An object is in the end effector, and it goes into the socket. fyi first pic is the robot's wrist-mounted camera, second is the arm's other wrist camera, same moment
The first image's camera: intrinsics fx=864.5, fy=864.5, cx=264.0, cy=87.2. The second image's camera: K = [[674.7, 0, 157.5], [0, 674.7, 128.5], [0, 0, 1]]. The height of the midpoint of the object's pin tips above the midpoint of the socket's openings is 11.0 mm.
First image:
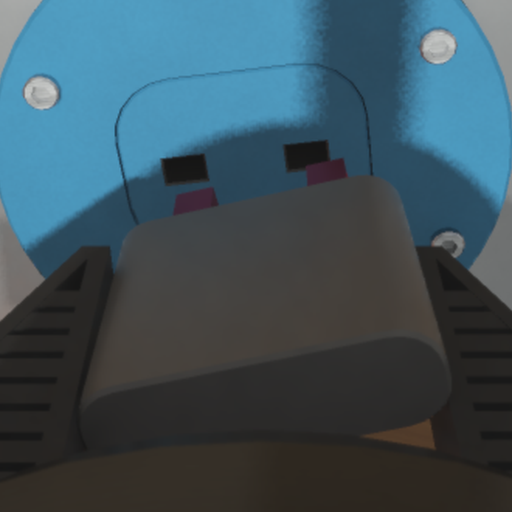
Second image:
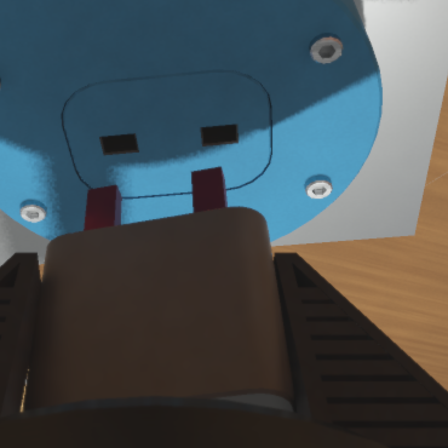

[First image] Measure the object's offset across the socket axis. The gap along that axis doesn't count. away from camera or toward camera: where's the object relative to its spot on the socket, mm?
toward camera, 2 mm
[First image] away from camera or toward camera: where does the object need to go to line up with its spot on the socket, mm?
away from camera, 2 mm
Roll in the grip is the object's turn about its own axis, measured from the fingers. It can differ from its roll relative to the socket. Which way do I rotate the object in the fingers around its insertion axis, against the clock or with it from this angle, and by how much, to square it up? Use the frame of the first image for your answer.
With the clock, 14°
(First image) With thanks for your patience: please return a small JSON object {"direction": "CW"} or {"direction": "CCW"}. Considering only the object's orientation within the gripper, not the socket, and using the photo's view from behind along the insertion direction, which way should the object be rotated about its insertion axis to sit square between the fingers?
{"direction": "CW"}
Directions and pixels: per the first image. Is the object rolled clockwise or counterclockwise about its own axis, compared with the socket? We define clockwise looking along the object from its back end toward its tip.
Counterclockwise
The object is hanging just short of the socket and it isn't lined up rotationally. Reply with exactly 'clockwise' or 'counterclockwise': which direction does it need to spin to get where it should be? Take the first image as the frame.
clockwise
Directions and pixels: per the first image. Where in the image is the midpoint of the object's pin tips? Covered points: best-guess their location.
[262, 185]
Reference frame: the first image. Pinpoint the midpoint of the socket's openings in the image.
[245, 163]
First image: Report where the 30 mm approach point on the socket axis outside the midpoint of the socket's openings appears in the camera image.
[242, 260]
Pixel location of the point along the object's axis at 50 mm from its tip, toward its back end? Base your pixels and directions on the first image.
[262, 406]
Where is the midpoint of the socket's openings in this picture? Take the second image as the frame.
[169, 140]
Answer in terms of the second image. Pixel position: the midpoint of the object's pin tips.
[155, 182]
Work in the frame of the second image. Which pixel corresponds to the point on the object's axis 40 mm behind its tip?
[155, 361]
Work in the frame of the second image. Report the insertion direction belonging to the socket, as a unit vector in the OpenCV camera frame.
[0.00, -0.67, 0.74]
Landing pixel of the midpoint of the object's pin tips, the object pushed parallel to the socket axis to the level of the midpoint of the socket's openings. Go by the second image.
[155, 146]
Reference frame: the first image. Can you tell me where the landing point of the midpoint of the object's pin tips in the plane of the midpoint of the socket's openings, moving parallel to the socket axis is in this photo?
[262, 154]
